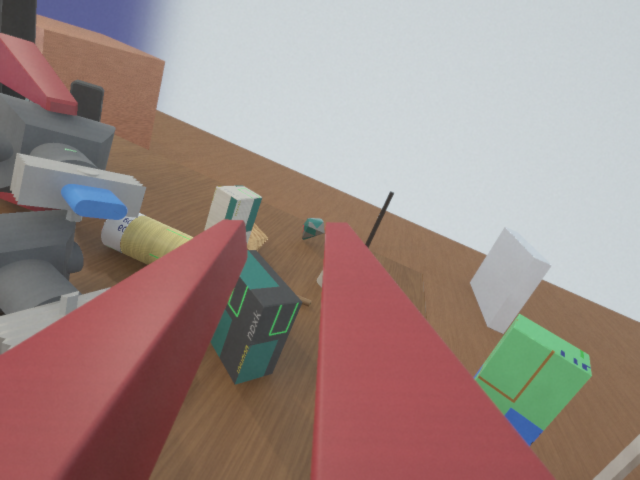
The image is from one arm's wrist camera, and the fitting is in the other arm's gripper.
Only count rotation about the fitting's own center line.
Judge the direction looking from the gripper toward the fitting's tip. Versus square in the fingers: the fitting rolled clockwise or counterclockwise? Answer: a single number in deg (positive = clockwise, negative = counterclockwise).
-7

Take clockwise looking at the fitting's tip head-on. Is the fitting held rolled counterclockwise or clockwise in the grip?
Clockwise

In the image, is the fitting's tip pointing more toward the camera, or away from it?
Toward
